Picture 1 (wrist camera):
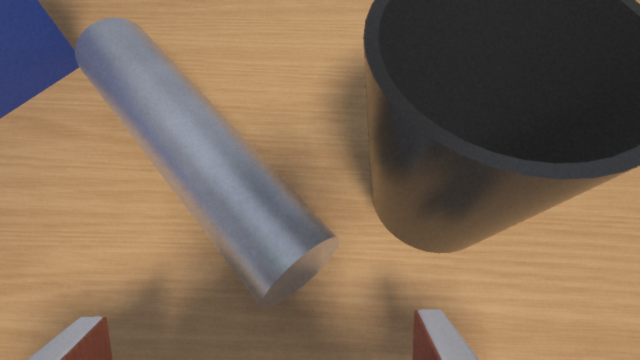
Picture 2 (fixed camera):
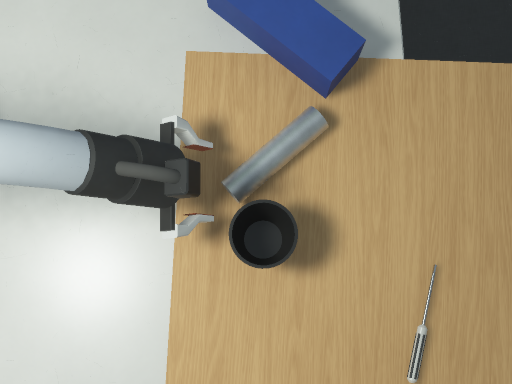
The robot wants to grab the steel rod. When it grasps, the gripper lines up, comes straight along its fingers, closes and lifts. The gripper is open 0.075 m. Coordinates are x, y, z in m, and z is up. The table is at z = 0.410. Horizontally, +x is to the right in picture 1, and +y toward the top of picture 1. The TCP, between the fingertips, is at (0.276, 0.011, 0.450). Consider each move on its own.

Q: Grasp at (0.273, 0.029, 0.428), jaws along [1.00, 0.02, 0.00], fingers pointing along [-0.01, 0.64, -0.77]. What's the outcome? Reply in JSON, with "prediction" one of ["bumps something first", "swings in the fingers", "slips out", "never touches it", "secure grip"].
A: {"prediction": "slips out"}

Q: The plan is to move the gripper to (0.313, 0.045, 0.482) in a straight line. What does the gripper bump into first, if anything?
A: The cup

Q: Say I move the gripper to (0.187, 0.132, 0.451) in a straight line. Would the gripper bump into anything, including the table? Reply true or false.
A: true
